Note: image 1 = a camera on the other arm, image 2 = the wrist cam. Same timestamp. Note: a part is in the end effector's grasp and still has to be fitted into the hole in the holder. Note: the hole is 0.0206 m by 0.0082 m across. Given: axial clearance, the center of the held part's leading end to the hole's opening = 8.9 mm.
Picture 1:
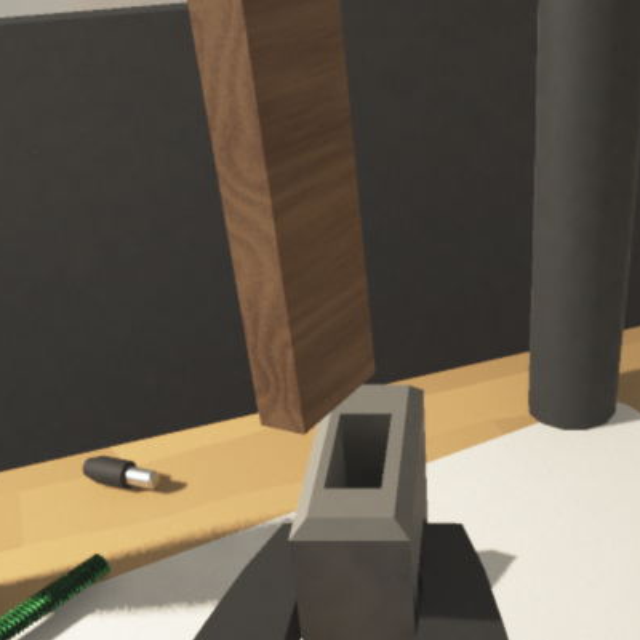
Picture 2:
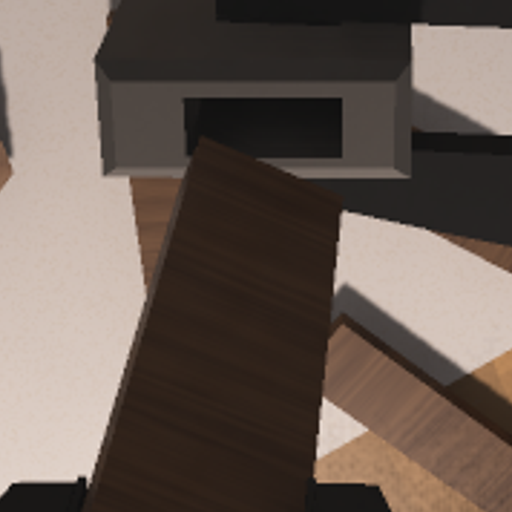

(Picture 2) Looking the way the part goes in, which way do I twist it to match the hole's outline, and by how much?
Counterclockwise, 24°
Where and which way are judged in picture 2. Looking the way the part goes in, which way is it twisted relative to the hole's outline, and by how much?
Clockwise, 24°
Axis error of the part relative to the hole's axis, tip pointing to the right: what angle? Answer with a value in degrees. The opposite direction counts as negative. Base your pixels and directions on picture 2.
1
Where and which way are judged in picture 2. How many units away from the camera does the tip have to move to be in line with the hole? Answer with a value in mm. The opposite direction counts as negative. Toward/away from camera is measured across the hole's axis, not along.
-5
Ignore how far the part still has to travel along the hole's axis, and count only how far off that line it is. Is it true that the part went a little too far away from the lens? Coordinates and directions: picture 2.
Yes
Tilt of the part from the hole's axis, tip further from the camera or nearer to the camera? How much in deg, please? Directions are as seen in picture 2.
nearer, 2°
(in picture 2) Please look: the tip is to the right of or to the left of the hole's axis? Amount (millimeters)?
right, 1 mm
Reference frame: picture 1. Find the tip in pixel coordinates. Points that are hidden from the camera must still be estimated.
[320, 398]
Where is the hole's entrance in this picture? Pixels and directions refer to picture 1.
[359, 448]
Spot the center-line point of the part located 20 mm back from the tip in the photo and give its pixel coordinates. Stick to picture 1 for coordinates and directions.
[303, 265]
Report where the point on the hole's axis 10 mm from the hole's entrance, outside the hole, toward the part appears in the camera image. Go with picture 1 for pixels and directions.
[355, 390]
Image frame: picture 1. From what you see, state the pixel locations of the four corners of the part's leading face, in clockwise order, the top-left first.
[260, 425], [334, 365], [375, 372], [304, 435]
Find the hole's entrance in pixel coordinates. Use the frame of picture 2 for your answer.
[263, 128]
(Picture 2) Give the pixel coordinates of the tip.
[262, 189]
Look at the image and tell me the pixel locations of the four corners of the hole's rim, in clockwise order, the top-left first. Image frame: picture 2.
[183, 97], [341, 98], [342, 157], [186, 157]
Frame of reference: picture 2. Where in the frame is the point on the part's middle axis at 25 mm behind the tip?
[244, 277]
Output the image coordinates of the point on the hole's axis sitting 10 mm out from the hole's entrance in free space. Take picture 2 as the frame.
[258, 155]
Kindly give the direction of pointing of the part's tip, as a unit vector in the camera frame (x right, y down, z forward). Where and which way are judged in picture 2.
[0.03, -0.51, 0.86]
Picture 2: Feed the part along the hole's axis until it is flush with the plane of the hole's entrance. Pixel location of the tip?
[266, 164]
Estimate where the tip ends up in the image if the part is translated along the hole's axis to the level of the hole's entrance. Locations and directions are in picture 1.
[325, 449]
